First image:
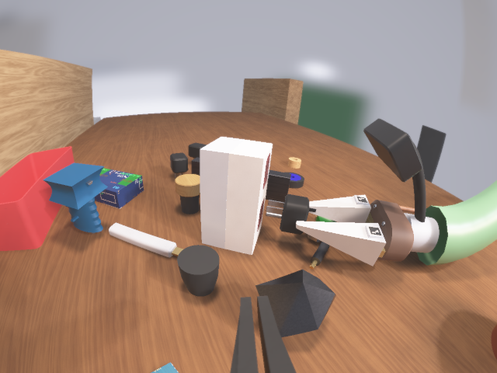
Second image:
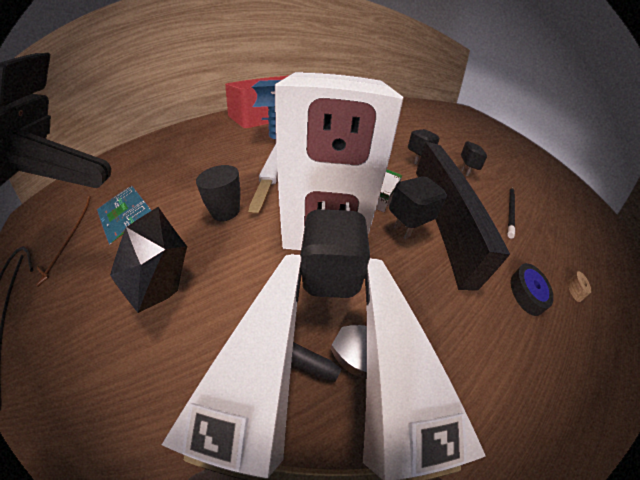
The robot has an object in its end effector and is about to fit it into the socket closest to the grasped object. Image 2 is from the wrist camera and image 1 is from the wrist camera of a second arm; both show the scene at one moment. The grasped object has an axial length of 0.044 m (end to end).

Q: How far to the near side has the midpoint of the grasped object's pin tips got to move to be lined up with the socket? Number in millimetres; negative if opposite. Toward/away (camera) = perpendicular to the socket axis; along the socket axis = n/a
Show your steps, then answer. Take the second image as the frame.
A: The second image: tip at (334, 213), socket at (330, 215)
The first image: tip at (266, 209), socket at (260, 214)
Let g be the gap along the axis, d the offset away from the second image's camera, and s the offset to the right in the second image
s ≈ 2.5 mm
In the second image it looks -1.3 mm out along the axis: 0.65 g + 0.76 d - 0.01 s = -1.3
In the first image it looks 5.1 mm out along the axis: 1.0 g + 0.05 d + 0.07 s = 5.1
Solving: g = 5.2 mm, d = -6.2 mm
So: -6.2
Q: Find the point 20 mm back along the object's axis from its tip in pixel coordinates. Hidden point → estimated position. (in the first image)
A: (284, 212)
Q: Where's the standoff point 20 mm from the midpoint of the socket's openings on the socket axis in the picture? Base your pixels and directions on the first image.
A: (278, 217)
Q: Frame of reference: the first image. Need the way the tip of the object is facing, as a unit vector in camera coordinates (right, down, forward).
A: [-0.97, -0.17, 0.17]
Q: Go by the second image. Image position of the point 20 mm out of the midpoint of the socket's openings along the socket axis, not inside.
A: (329, 239)
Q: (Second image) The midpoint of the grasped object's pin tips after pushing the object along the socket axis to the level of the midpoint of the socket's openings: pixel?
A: (334, 207)
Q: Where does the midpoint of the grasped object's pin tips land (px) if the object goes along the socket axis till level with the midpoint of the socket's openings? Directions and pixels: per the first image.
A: (261, 208)
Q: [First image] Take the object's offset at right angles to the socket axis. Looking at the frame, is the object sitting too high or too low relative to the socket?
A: Too high
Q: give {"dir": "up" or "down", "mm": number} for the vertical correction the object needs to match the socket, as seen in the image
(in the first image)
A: {"dir": "down", "mm": 6.4}
